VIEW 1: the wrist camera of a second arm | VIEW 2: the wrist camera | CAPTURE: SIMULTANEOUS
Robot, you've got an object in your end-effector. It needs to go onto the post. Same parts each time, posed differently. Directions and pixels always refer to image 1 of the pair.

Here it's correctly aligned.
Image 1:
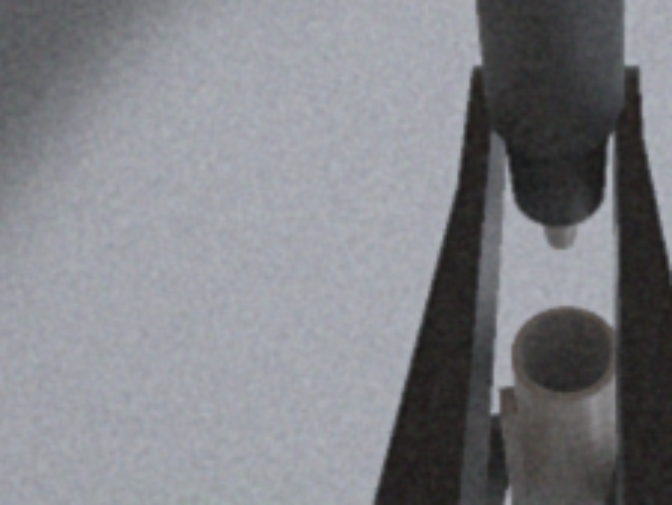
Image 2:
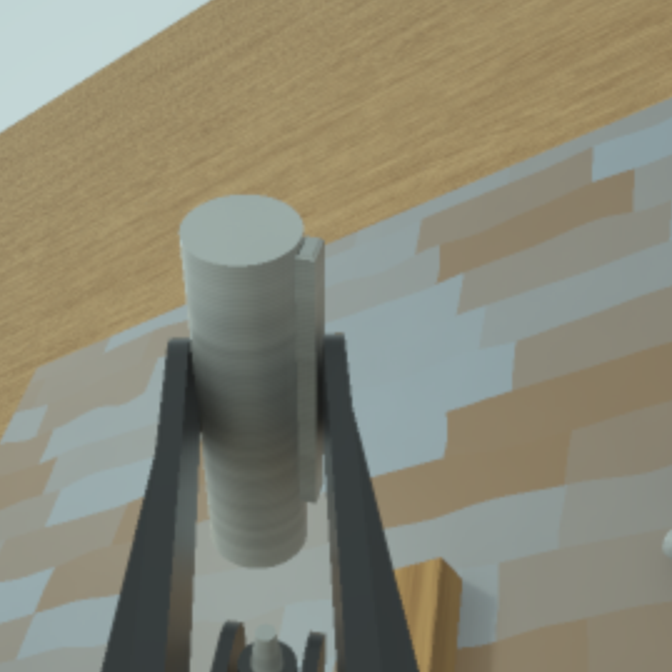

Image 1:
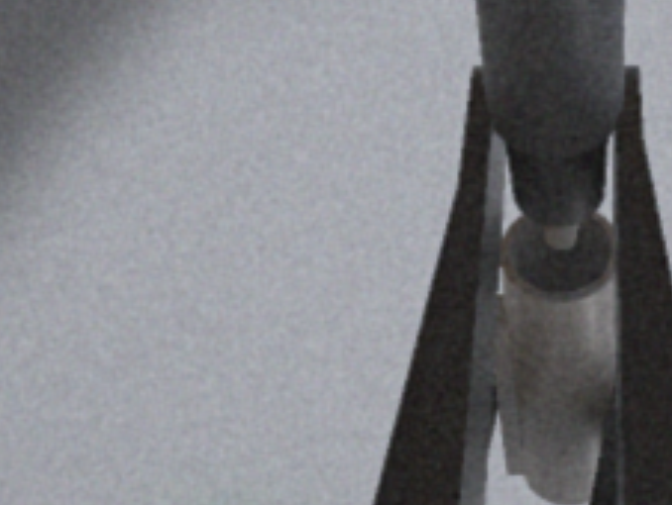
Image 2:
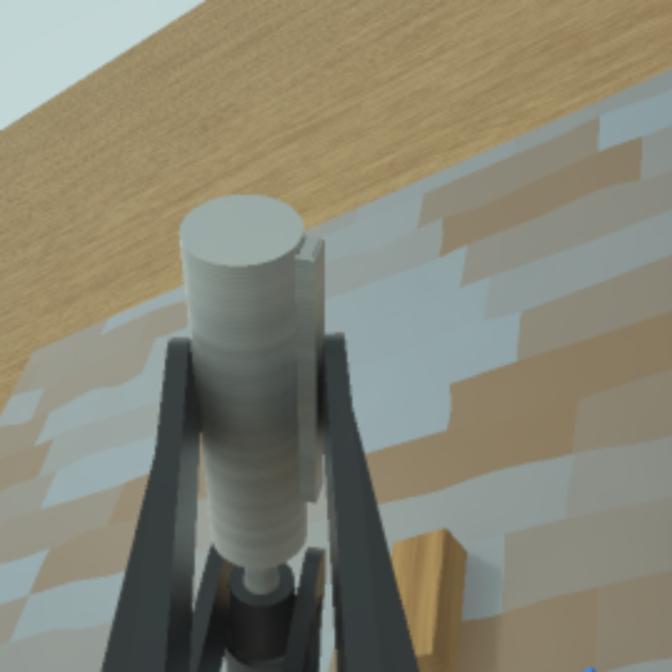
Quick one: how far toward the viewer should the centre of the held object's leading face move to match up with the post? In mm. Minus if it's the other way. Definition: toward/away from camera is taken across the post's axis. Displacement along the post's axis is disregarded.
0.0
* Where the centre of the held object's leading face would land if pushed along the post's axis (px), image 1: x=560, y=237
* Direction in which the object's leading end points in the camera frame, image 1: [-0.01, -0.64, -0.77]

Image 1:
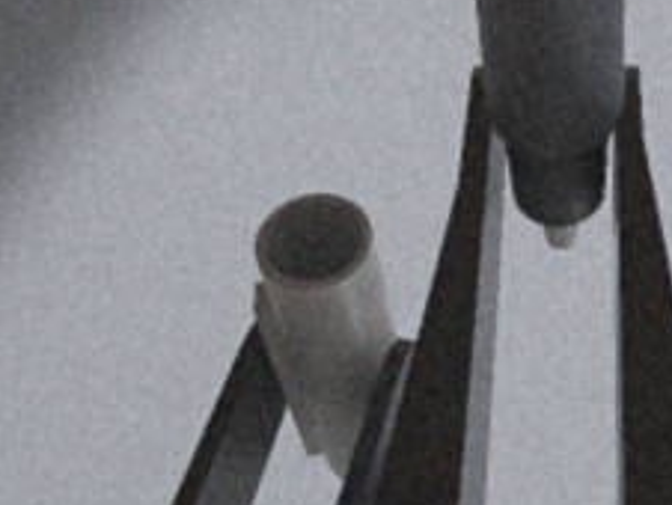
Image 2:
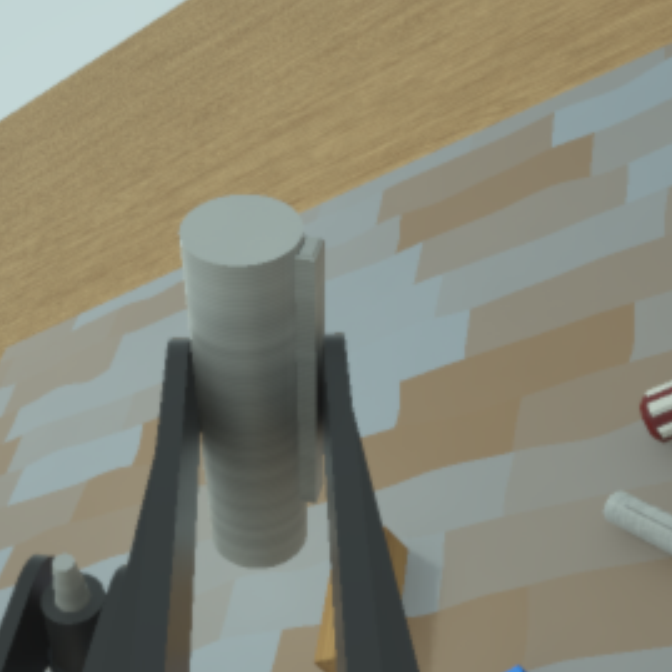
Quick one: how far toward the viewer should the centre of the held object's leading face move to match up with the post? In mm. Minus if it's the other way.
11.5
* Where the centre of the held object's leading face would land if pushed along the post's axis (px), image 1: x=303, y=205
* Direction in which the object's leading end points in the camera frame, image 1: [0.00, -0.63, -0.78]
